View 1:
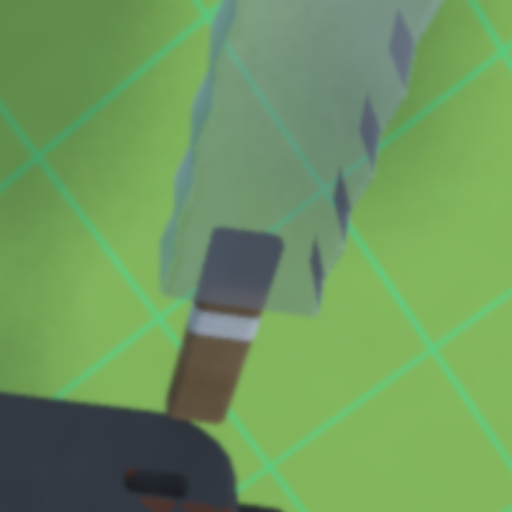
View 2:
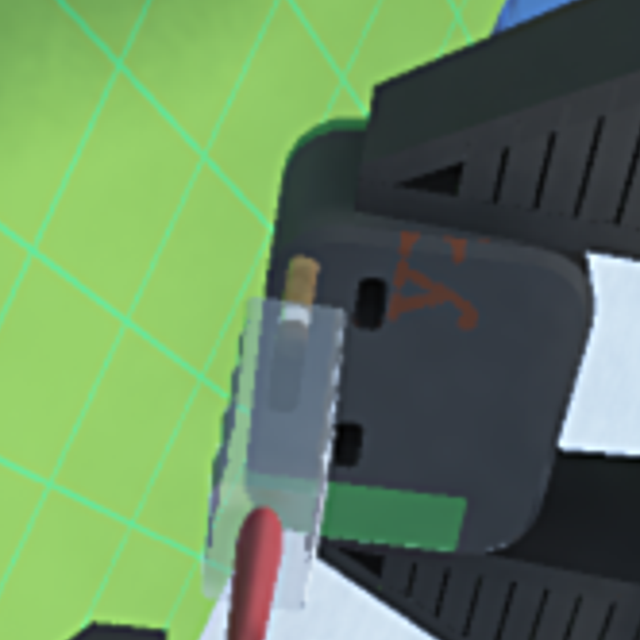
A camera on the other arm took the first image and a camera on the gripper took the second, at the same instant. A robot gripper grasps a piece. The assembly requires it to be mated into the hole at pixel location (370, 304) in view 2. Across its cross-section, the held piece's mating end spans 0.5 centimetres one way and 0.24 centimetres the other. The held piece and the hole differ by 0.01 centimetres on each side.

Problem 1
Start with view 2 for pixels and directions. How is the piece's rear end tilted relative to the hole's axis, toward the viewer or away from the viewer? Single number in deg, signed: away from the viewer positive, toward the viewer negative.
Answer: -1.0
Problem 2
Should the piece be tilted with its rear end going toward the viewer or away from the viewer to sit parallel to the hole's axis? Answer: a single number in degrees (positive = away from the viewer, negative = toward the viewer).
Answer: 1.0
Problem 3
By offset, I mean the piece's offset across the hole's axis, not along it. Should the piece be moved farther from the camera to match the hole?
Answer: Yes
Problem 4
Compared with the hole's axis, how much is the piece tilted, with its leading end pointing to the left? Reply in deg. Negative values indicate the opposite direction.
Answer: -1.0
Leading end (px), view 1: (194, 412)
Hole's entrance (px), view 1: (156, 482)
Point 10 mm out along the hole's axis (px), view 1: (183, 387)
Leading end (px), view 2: (301, 282)
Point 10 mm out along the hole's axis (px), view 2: (367, 367)
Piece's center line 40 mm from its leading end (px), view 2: (254, 581)
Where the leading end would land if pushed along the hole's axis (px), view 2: (302, 269)
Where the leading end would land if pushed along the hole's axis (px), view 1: (188, 432)
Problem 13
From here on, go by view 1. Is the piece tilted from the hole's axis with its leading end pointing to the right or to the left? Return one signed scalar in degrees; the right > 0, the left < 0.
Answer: -0.8
